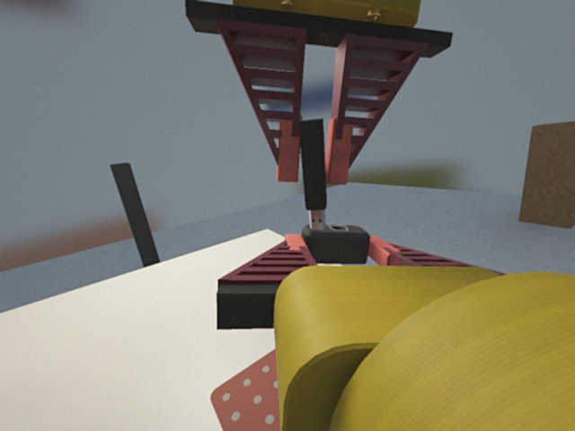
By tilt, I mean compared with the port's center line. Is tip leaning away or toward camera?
away
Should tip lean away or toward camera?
toward
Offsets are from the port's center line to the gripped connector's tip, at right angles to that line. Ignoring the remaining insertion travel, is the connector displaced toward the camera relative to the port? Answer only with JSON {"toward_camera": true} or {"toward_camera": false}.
{"toward_camera": true}
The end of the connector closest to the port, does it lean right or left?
It leans right.
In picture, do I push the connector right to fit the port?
Yes
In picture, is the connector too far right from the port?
No
